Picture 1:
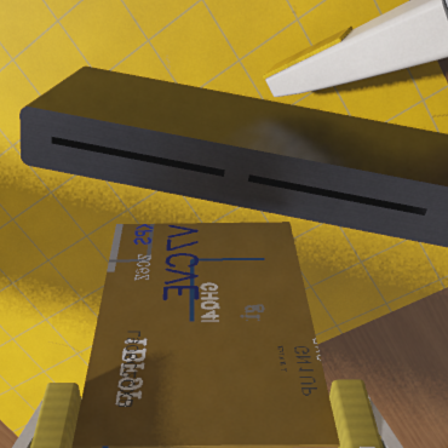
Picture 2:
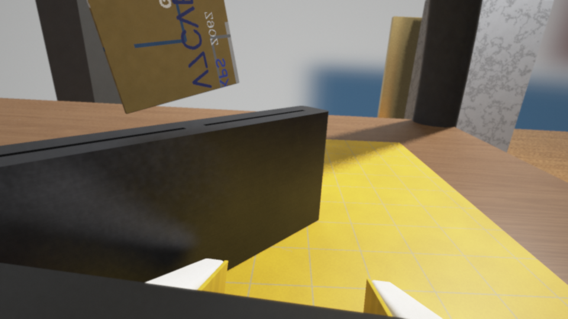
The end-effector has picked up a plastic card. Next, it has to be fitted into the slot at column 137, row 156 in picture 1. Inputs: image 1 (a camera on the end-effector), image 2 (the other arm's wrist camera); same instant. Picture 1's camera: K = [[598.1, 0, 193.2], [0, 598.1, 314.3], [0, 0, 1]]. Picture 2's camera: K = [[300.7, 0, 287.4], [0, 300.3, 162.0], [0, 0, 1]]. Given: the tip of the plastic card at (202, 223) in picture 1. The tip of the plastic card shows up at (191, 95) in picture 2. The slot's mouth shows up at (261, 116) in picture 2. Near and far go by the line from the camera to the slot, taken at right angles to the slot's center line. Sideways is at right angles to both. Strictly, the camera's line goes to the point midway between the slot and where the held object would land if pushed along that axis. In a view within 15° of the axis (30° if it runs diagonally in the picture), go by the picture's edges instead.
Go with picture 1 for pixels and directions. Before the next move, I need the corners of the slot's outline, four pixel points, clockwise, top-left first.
(51, 136), (224, 169), (223, 176), (51, 143)
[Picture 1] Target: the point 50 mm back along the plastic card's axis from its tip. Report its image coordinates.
(204, 329)
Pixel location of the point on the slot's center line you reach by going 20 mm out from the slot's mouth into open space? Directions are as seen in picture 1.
(121, 179)
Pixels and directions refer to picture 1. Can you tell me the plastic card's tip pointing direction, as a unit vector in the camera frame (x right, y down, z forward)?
[0.01, -0.64, 0.77]
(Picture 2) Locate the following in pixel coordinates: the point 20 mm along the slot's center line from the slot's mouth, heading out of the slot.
(262, 68)
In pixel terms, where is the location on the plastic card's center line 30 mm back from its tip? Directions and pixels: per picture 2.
(170, 12)
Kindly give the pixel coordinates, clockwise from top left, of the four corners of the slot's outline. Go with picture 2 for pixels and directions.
(202, 124), (302, 109), (305, 110), (206, 125)
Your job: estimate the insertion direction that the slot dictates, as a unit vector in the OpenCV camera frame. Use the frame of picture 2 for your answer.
[-0.04, 0.94, 0.34]
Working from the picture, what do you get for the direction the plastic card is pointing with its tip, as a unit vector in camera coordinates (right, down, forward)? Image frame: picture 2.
[0.13, 0.91, 0.38]
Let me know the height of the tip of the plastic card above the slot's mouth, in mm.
8.6 mm
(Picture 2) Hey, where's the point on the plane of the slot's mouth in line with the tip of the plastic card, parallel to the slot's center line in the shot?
(193, 117)
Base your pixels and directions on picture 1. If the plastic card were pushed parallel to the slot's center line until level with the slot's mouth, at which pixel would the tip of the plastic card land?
(206, 212)
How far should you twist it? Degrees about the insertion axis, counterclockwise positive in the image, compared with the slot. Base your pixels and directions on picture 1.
-9.0
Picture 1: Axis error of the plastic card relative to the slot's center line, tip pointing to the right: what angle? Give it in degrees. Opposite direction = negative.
-9.8
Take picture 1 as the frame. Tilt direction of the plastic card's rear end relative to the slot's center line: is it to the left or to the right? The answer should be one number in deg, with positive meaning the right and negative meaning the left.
9.8
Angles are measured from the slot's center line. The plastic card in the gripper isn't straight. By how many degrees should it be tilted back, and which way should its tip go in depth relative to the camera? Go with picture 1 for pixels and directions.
2.6°, tip away from the camera
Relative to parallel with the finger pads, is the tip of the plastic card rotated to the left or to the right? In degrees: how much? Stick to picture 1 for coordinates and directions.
0.0 degrees
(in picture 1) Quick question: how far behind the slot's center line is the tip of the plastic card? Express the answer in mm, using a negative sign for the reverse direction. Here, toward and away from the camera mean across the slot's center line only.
6.7
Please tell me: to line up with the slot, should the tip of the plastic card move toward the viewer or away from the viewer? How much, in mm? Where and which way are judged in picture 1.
Toward, 6.7 mm
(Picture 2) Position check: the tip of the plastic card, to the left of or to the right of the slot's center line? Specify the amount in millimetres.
Left, 28.0 mm
